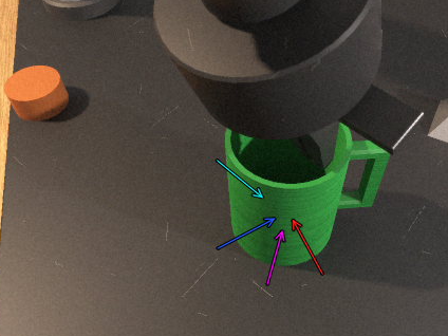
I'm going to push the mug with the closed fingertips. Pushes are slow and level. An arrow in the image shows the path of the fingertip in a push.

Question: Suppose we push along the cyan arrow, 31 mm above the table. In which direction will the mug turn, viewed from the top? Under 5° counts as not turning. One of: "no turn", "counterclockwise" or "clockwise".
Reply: counterclockwise

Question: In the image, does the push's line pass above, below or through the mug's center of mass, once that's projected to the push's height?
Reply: Below it

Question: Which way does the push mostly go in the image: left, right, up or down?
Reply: right

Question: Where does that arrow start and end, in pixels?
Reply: From (217, 160) to (262, 197)
